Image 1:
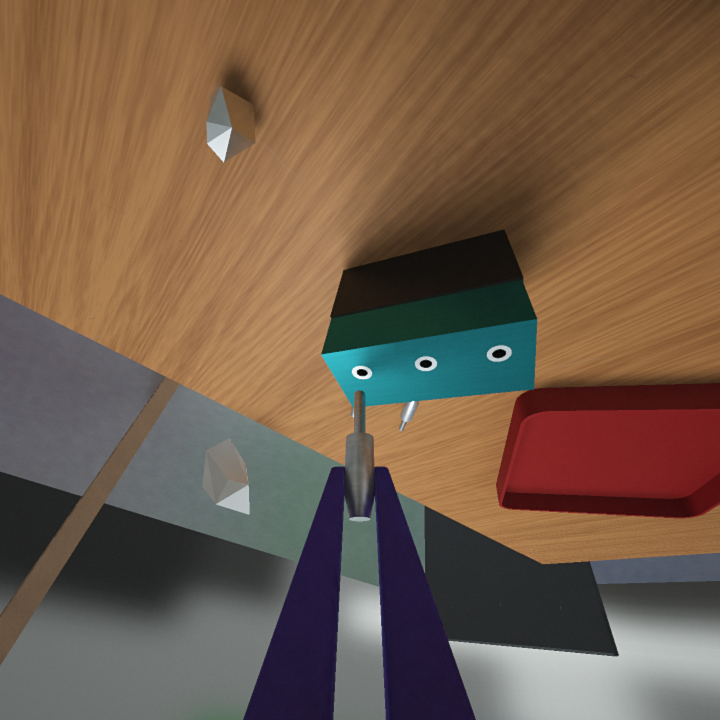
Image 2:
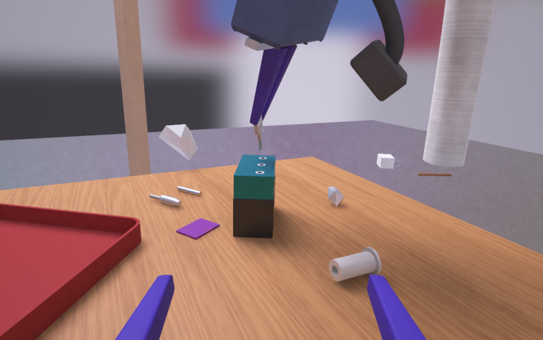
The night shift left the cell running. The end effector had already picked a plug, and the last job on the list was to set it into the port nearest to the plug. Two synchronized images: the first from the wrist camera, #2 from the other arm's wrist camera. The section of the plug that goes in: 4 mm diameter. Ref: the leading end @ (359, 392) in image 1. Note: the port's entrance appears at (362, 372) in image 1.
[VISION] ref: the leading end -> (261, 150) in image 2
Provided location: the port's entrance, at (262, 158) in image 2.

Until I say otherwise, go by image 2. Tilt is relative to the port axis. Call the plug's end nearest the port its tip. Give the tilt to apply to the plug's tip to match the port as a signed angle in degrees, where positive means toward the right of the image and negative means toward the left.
-8°
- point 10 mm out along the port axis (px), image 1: (358, 393)
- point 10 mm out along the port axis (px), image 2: (263, 148)
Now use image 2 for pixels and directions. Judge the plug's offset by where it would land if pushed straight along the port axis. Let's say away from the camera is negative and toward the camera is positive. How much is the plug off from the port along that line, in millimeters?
-1 mm
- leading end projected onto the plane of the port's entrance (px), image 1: (362, 376)
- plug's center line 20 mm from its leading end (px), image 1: (359, 444)
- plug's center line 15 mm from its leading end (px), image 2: (259, 136)
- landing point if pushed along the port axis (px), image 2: (260, 157)
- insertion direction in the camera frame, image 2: [-0.03, 0.96, 0.28]
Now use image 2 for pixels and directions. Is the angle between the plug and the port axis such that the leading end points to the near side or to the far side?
far side
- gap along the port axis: 8 mm
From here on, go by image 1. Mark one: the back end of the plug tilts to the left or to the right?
right
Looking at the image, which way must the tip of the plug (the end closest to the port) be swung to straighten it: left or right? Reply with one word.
right
